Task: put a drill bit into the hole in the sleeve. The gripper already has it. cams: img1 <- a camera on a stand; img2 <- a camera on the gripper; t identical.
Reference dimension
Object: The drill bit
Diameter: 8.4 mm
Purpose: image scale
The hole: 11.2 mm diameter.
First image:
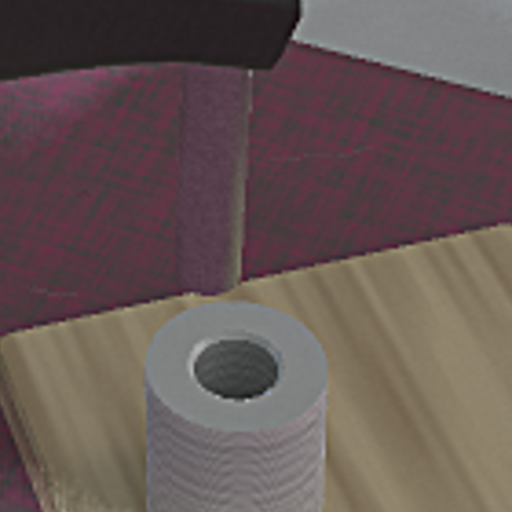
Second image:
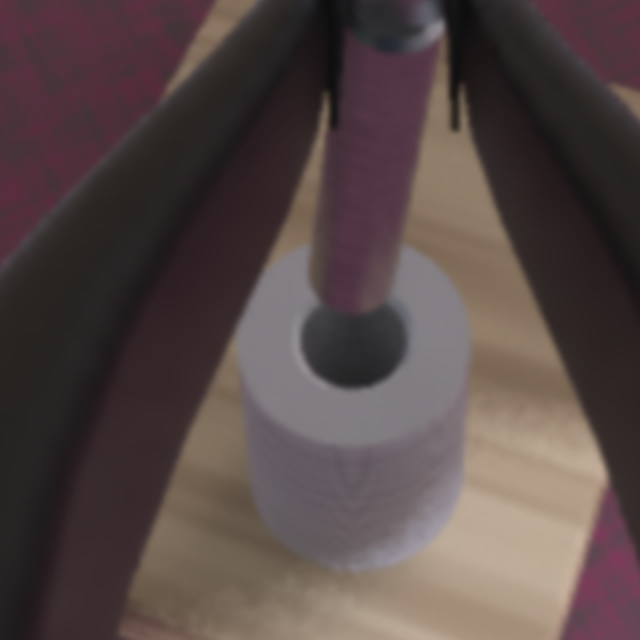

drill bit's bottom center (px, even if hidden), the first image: [207, 274]
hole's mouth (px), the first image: [236, 365]
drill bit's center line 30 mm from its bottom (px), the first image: [214, 113]
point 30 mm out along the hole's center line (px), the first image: [238, 195]
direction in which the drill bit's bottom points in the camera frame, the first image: [0.06, 0.77, 0.64]
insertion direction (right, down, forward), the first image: [0.07, 0.83, 0.55]
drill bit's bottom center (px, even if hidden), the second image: [351, 276]
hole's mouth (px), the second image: [353, 335]
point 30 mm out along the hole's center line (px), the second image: [349, 165]
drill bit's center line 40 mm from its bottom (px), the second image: [391, 28]
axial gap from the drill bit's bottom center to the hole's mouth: 19.4 mm
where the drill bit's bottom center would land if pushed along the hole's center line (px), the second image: [353, 381]
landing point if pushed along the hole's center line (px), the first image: [206, 382]

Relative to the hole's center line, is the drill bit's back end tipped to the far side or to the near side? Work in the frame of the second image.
near side

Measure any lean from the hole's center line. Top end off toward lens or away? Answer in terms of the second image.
toward

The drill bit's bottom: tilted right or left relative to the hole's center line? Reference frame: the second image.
left

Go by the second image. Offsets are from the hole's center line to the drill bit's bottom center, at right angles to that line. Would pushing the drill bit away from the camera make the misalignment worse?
No

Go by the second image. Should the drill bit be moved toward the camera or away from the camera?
away from the camera
